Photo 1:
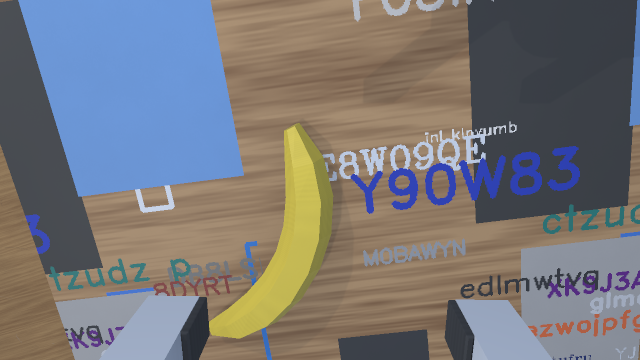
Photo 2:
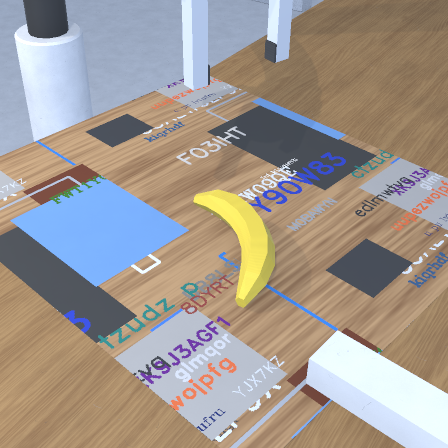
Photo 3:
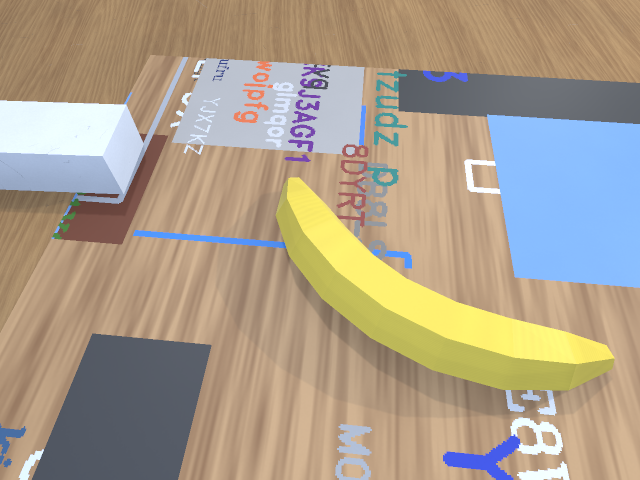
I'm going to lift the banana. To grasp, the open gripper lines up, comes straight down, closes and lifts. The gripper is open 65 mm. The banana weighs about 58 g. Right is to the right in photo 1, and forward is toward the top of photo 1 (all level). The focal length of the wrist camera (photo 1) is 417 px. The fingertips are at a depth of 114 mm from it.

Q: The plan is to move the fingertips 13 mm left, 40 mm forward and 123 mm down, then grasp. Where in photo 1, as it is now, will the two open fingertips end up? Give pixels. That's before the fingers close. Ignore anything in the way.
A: [242, 114] and [364, 115]

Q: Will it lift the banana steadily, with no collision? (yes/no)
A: no

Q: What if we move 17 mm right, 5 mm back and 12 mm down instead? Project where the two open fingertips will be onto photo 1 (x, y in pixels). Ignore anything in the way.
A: [275, 307] and [489, 310]

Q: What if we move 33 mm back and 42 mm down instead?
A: [244, 325] and [409, 327]
